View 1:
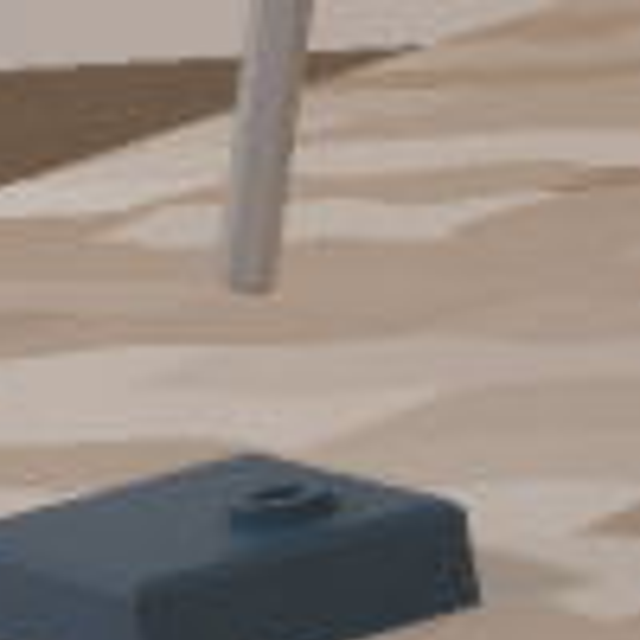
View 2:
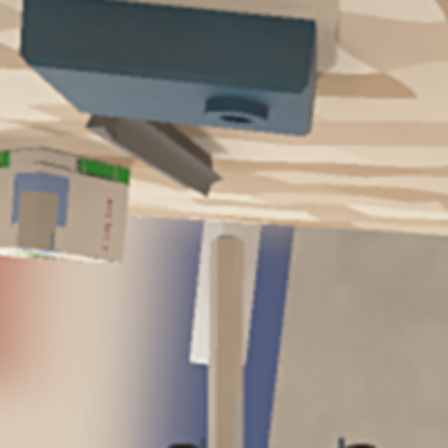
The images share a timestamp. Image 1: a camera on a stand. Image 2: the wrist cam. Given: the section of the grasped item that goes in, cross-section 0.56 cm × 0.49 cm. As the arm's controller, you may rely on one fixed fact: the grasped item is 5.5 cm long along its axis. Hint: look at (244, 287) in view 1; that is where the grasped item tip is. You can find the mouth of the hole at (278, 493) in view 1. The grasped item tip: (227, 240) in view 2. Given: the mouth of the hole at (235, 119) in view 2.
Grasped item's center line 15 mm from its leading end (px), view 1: (265, 122)
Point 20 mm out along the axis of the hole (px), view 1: (237, 279)
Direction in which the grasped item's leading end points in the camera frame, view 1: [-0.17, 0.92, 0.35]
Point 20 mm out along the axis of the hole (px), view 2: (222, 244)
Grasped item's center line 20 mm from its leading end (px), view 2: (226, 356)
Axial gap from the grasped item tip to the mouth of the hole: 19 mm
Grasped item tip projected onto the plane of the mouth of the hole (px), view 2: (239, 119)
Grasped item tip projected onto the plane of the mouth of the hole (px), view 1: (282, 493)
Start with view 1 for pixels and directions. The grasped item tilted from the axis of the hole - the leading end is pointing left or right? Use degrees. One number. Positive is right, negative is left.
-18
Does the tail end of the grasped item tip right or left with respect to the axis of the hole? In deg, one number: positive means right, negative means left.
18
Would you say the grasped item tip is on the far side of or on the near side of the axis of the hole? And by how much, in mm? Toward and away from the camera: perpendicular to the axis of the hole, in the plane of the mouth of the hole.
1 mm to the near side
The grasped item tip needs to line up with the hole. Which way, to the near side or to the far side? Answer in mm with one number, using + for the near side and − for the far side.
-1
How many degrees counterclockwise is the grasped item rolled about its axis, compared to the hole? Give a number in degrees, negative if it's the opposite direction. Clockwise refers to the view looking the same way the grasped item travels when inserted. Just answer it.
-2
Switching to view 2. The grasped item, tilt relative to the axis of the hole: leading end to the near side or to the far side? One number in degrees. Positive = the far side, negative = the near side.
17
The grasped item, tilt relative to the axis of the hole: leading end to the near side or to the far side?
Far side
